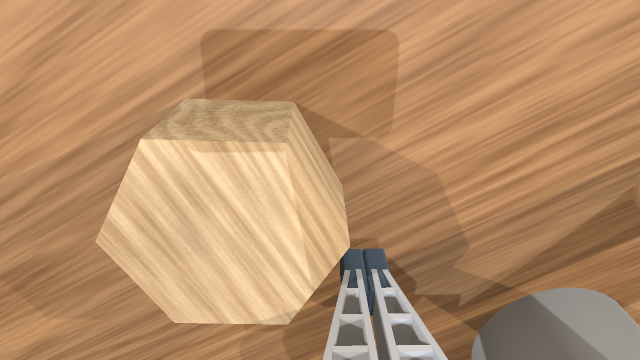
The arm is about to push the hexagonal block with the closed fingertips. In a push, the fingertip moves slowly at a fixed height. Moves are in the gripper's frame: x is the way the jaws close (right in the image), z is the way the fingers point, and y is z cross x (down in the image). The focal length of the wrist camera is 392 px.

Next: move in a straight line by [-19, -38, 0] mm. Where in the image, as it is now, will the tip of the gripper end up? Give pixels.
[318, 186]

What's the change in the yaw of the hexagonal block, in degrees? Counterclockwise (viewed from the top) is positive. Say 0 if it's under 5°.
28

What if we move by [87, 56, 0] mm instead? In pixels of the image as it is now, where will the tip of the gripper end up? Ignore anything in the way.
[526, 345]

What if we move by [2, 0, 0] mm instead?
[365, 260]

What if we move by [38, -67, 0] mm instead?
[470, 116]
